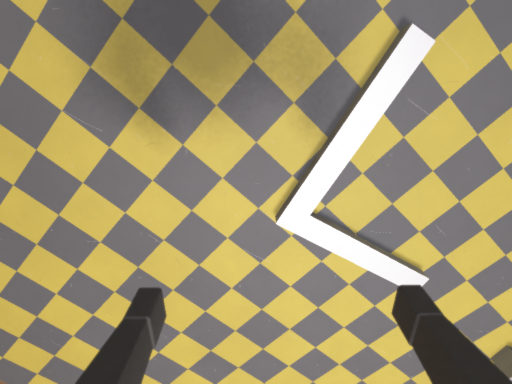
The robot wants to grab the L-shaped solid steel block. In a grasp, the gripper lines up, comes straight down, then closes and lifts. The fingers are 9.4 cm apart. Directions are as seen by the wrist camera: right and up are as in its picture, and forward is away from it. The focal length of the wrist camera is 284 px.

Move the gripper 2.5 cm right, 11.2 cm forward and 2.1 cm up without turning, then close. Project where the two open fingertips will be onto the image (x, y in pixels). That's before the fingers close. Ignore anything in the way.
(240, 222) and (357, 221)

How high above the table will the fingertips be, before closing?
0.8 cm

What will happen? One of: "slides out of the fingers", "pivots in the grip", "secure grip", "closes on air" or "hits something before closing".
secure grip

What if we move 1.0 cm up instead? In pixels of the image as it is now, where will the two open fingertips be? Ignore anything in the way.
(165, 277) and (394, 274)

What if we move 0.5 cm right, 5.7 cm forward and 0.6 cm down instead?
(203, 275) and (357, 273)

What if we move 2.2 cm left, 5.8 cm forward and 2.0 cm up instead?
(158, 232) and (311, 230)

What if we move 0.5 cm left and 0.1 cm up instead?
(151, 299) and (381, 296)

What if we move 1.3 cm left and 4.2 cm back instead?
(62, 364) and (419, 360)

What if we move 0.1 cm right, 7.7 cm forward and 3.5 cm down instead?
(201, 310) and (340, 309)
